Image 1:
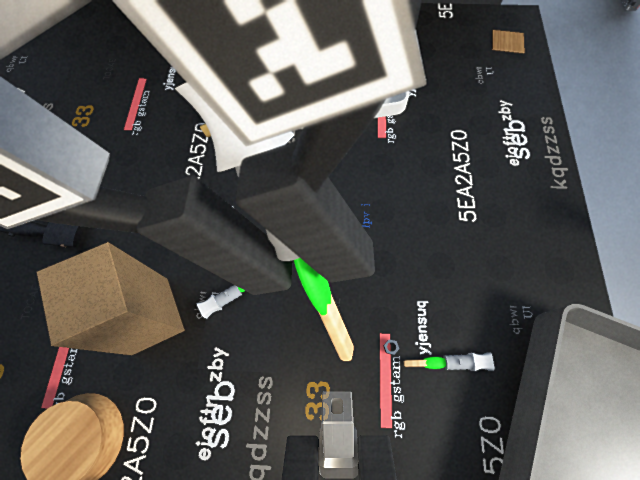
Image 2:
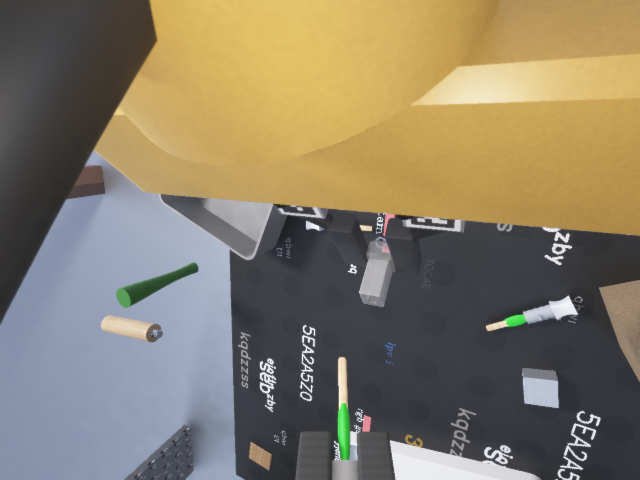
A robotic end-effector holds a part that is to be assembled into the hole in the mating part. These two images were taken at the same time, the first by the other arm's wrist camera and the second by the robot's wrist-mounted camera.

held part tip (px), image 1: [348, 354]
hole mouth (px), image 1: [337, 405]
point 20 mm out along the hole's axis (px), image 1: [335, 350]
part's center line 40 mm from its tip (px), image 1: [275, 192]
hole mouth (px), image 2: [371, 300]
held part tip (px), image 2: [342, 359]
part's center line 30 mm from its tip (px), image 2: [345, 465]
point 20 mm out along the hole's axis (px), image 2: [357, 352]
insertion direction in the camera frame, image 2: [0.31, -0.83, 0.47]
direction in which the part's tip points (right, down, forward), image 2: [0.01, -0.82, 0.57]
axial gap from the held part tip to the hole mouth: 25.0 mm
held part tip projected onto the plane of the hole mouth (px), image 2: [361, 291]
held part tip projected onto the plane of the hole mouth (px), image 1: [348, 427]
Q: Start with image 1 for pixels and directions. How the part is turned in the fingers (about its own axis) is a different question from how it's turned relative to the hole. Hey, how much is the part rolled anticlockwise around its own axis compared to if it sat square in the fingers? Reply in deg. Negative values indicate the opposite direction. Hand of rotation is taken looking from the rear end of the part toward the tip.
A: 0
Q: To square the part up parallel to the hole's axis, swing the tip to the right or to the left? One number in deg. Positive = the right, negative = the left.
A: -18
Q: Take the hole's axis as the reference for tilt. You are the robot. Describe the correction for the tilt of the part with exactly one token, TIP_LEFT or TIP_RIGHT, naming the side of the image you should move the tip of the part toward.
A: TIP_LEFT
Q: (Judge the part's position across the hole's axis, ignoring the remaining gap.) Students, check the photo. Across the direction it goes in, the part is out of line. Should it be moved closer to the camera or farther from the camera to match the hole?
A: Farther
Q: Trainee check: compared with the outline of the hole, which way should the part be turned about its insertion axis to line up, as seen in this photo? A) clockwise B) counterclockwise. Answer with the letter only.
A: B
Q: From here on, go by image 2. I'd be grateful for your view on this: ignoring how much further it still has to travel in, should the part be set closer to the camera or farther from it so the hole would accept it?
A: farther
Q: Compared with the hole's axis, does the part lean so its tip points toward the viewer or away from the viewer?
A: away
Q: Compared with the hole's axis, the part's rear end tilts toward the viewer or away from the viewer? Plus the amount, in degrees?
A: toward, 5 degrees
